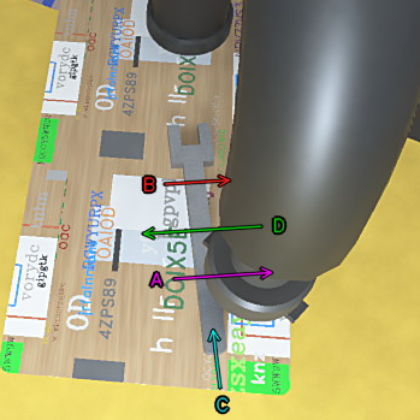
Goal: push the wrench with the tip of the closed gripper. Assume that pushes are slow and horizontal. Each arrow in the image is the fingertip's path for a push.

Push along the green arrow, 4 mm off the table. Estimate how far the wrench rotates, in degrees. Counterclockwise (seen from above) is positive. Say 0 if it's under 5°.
-33
